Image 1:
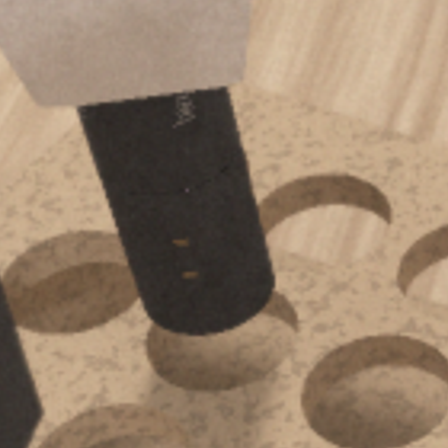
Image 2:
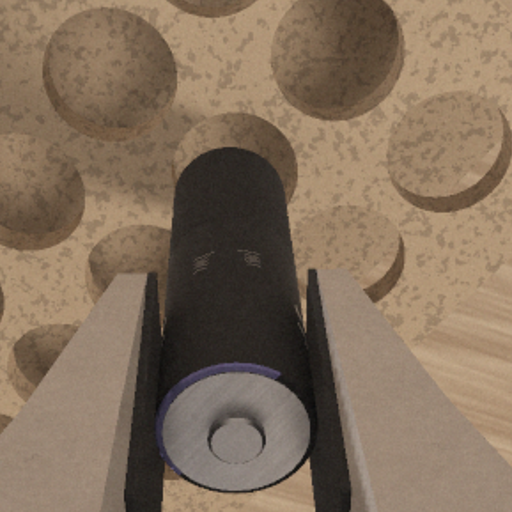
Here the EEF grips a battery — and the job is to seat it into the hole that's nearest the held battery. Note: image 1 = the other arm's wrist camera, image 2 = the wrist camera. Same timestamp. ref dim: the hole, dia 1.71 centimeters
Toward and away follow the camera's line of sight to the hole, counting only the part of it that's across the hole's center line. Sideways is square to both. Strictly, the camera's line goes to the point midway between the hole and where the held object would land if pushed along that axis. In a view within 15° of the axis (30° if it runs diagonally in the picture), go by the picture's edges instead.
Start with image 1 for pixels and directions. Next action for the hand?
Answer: It's lined up and straight, so slide it straight in.
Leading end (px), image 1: [209, 290]
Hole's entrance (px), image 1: [222, 334]
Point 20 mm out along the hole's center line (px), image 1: [184, 206]
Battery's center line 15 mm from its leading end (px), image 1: [180, 189]
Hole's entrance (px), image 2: [235, 174]
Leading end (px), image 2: [229, 199]
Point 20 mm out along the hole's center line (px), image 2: [237, 238]
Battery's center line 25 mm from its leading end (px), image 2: [232, 293]
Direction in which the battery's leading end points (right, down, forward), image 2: [-0.04, -0.56, 0.83]
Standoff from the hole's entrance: 8 mm
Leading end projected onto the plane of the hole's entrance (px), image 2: [229, 175]
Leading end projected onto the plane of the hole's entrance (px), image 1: [224, 339]
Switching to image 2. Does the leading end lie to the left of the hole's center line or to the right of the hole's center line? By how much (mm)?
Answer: 1 mm left
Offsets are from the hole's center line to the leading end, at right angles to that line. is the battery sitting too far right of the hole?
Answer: no
